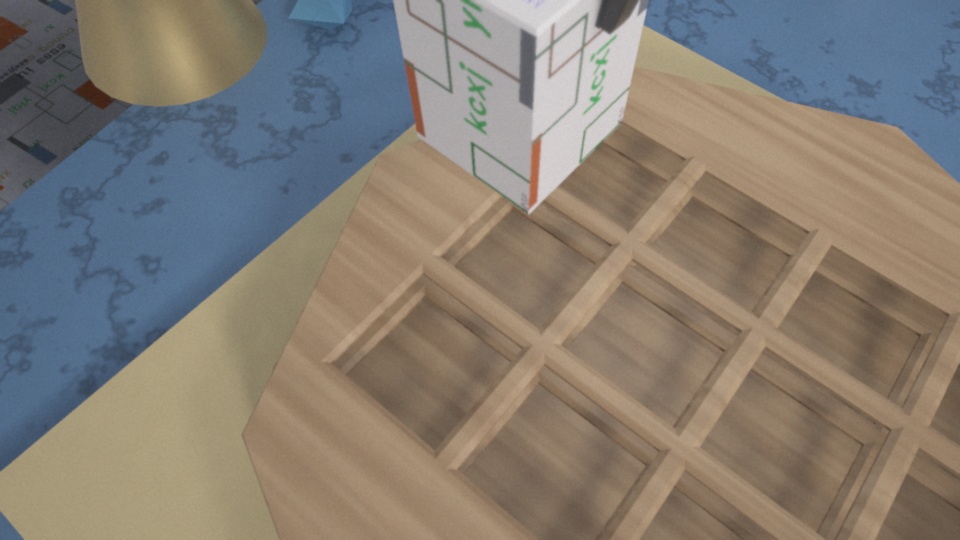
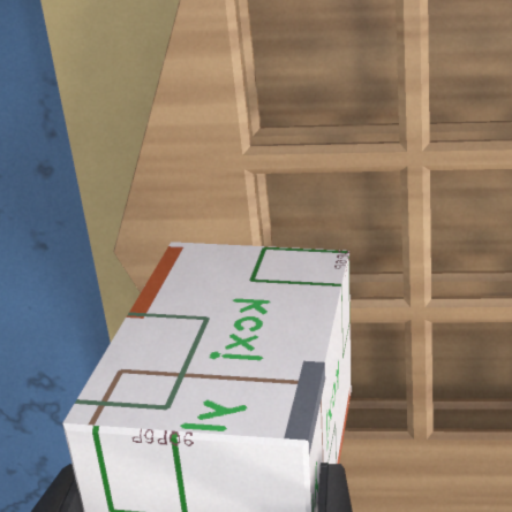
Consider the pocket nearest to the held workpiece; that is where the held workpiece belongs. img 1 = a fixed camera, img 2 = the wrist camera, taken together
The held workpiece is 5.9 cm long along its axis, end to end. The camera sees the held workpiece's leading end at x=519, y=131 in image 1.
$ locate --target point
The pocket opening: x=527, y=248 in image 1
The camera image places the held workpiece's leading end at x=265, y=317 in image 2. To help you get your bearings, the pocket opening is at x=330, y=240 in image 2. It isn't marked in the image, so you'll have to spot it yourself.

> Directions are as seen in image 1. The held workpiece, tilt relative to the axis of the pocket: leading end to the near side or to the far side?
Far side
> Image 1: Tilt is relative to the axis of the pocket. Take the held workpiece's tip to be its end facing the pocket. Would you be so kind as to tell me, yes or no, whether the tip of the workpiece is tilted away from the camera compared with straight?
Yes
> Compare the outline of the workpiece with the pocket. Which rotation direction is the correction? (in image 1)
Counterclockwise
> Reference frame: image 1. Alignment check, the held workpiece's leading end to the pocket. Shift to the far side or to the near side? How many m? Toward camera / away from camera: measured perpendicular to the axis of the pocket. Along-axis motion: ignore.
Near side, 0.0081 m
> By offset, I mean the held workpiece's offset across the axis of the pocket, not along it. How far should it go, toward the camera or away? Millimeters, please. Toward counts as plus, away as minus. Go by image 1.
+8.1 mm
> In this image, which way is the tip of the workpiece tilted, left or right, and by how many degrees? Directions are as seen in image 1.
Right, 4 degrees
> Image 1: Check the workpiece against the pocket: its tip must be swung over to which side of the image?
Left
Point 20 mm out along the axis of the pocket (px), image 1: x=533, y=212
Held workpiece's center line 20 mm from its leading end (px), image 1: x=520, y=78
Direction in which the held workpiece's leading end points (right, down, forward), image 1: [0.04, 0.49, 0.87]
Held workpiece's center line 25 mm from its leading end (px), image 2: x=240, y=390
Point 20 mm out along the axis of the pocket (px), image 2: x=322, y=275
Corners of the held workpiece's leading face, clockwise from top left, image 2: x=175, y=243, x=346, y=251, x=348, y=387, x=193, y=377
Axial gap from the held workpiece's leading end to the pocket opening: 0.0454 m
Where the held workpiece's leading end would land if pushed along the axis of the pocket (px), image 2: x=292, y=231
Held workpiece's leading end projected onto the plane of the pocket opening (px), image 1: x=507, y=224
